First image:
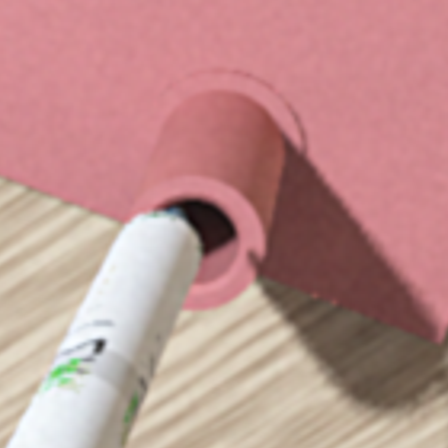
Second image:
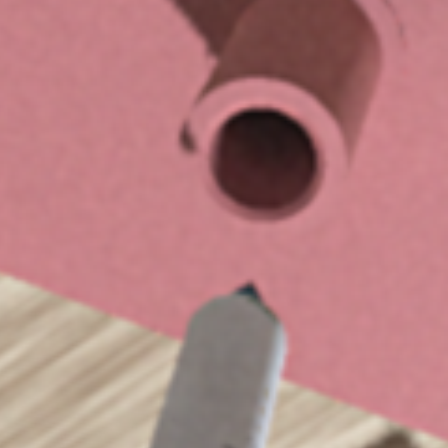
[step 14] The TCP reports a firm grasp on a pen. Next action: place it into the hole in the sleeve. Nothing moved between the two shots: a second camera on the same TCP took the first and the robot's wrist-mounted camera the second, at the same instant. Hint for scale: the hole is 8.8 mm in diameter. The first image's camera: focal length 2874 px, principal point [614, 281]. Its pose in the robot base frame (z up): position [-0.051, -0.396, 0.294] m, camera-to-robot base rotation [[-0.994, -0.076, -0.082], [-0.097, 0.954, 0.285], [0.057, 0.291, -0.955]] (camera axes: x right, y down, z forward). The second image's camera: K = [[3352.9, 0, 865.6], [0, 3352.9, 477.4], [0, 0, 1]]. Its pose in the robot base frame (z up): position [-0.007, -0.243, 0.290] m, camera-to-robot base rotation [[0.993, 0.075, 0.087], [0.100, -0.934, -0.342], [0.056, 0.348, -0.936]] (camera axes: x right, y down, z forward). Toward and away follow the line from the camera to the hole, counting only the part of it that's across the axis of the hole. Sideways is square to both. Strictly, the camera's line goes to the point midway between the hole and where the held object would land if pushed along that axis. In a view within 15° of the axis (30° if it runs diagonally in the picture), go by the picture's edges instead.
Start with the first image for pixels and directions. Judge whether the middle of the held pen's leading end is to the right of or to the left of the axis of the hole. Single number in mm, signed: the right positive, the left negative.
-2.3
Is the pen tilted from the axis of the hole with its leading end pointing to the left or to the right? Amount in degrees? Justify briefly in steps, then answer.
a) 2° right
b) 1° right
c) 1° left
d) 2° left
Leading end at [178, 211]
50 mm back along its center line: [95, 388]
If it were straight, that would be at [119, 389]
The difference has a component of 23.3 px to the left
At about 13.47 px/mm, that's 23.3 / 13.47 = 1.7 mm
Its tail end leans asin(1.7 / 50) = 2° that way, so its leading end points to the right
Answer: a
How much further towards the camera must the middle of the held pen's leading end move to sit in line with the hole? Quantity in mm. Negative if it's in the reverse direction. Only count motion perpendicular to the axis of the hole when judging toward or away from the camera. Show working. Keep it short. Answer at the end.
The first image: leading end at [178, 211], hole at [193, 244]
The second image: leading end at [250, 286], hole at [261, 161]
Let g be the gap along the axis, d the offset away from the first image's camera, and s the offset to the right in the first image
s ≈ -2.3 mm
In the first image it looks -2.5 mm out along the axis: 0.29 g + 0.96 d + 0.01 s = -2.5
In the second image it looks 9.3 mm out along the axis: 0.28 g - 0.95 d + 0.11 s = 9.3
Solving: g = 12.5 mm, d = -6.4 mm
Answer: -6.4
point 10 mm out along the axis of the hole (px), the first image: [184, 273]
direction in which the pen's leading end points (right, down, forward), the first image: [-0.02, -0.29, 0.96]
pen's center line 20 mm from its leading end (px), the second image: [228, 368]
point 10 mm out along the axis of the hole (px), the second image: [247, 194]
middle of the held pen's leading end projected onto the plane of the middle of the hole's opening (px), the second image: [267, 241]
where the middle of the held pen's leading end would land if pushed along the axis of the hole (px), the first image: [189, 177]
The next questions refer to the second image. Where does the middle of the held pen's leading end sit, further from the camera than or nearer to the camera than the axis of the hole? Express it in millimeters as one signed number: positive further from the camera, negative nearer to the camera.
6.1
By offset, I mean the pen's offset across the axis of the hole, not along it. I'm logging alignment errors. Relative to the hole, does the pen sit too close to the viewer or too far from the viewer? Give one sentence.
It sits too far from the viewer.
